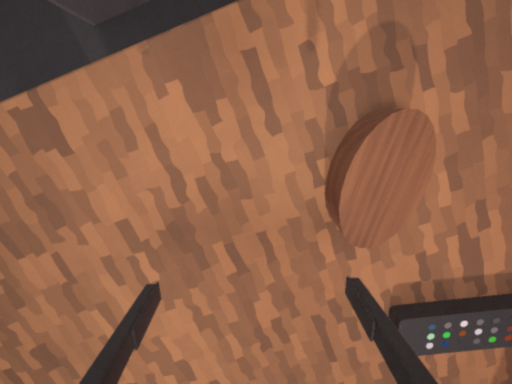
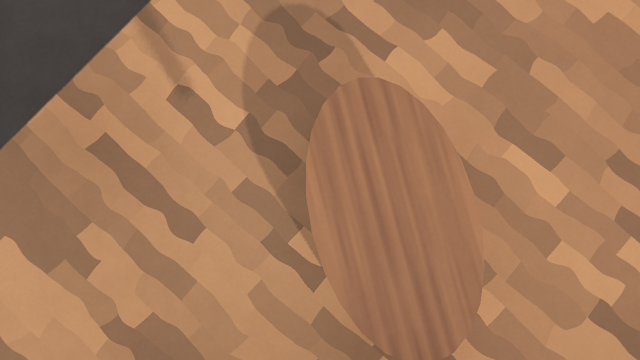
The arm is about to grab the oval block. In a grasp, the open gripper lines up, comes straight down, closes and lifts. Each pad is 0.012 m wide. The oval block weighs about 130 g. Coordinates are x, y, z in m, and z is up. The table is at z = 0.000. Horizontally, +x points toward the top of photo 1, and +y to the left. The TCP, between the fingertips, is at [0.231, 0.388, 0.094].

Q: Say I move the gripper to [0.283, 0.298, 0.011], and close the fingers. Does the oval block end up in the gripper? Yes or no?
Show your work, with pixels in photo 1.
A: Open fingertips: [294, 170] and [422, 167]
Their height above the table: 0.011 m
Way in: clear.
The fingers overlap it by 0.029 m from their tips.
Width at the pads: 0.063 m
Once gripped, the pads press on it about 5° from head-on.
Weight: about 130 g
Center of mass: [373, 177], 0.006 m horizontally from the middle of where it's gripped
The pads can hold that.
Answer: Yes
